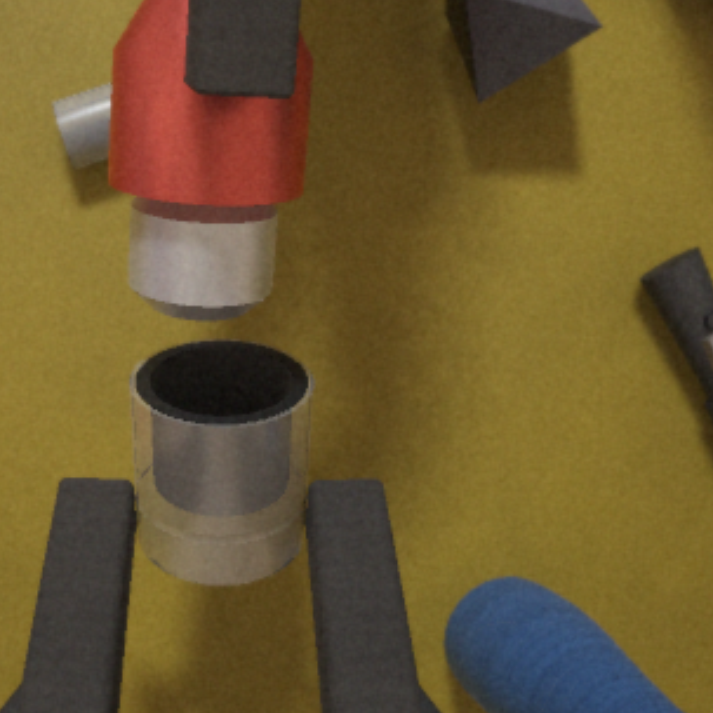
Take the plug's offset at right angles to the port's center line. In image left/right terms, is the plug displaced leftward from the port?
Yes

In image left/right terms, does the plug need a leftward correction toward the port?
No

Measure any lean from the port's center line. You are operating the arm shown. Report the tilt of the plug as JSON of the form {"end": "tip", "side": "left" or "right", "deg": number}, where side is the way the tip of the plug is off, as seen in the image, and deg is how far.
{"end": "tip", "side": "left", "deg": 3.3}

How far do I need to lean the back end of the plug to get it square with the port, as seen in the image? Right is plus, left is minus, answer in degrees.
-3.3°

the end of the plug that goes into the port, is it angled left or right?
left

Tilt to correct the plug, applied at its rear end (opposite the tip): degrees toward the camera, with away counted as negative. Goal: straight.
6.1°

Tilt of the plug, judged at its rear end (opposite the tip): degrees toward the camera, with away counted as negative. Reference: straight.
-6.1°
